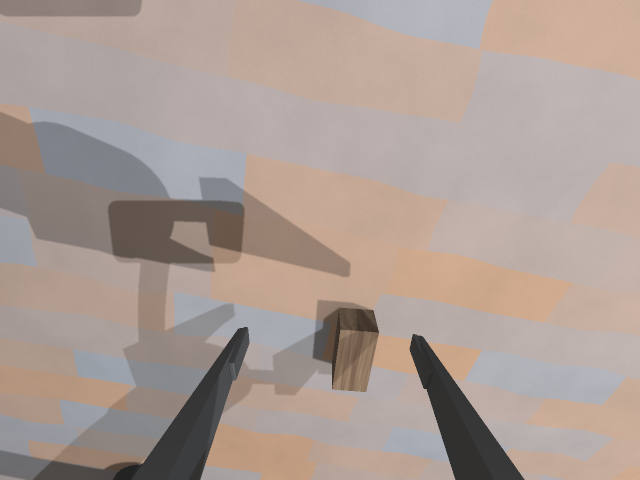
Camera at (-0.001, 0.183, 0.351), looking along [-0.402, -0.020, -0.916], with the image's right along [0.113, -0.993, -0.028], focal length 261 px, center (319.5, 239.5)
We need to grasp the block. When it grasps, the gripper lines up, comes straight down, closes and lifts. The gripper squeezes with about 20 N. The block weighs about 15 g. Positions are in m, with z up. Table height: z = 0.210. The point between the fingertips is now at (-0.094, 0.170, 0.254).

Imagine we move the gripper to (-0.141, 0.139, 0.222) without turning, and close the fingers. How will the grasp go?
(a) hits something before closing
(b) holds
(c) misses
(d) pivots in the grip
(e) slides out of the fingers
b
